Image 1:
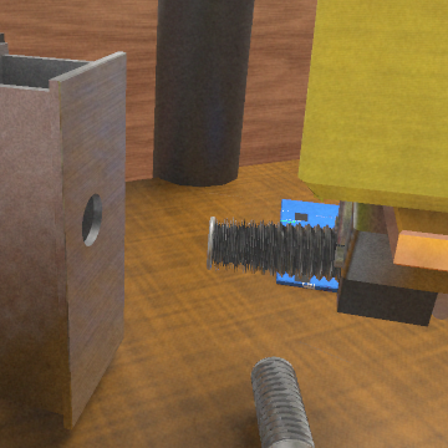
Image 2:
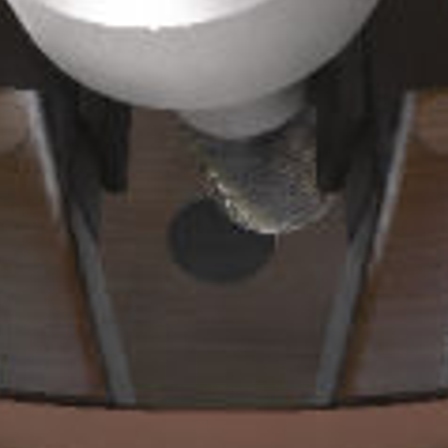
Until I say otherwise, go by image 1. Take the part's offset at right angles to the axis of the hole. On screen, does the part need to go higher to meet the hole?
Yes
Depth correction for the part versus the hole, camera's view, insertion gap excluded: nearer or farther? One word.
farther
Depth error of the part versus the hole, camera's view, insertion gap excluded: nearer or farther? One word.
nearer
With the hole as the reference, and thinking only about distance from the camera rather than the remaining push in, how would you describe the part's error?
Closer to the camera than the target
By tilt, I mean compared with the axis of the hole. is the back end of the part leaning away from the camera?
yes
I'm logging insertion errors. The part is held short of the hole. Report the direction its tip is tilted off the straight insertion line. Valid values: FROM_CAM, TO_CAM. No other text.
TO_CAM
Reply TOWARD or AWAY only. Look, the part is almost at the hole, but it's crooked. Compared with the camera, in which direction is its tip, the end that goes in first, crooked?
TOWARD
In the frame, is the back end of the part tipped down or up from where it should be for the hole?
up
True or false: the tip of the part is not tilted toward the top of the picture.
True
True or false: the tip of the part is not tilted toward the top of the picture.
True
